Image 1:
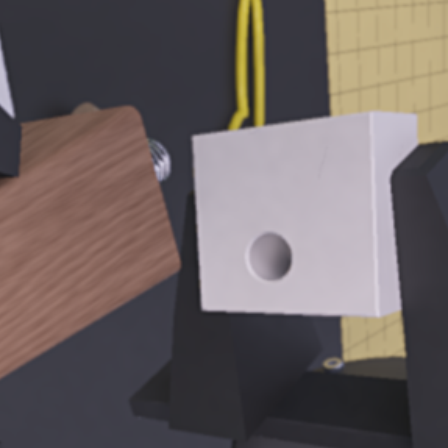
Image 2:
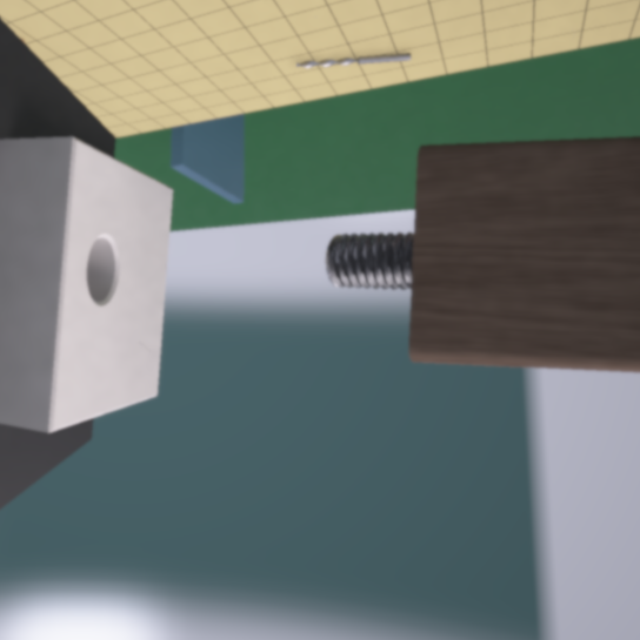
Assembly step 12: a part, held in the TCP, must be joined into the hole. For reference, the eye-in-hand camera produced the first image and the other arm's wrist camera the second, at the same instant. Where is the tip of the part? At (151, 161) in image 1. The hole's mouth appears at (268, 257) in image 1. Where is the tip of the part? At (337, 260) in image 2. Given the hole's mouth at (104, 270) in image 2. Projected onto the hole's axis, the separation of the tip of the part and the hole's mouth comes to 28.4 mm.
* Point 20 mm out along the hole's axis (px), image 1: (208, 269)
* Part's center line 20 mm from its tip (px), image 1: (73, 209)
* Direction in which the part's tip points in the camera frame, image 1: [0.64, -0.46, 0.61]
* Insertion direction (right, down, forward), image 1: [0.69, -0.14, 0.71]
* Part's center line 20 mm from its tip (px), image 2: (491, 261)
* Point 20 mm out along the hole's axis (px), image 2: (248, 279)
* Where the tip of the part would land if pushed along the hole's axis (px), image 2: (156, 251)
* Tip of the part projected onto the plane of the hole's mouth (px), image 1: (244, 159)
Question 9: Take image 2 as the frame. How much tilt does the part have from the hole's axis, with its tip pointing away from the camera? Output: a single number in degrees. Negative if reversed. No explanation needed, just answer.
20
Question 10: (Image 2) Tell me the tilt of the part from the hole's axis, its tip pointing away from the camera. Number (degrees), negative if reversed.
20
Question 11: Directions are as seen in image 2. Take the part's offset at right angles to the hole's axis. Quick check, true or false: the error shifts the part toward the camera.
False
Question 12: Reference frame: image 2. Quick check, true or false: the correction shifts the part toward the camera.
True
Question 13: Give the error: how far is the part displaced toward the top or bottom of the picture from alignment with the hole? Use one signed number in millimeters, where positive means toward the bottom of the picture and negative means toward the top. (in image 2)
-3.2 mm
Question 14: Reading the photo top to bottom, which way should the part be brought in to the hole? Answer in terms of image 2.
Toward the bottom
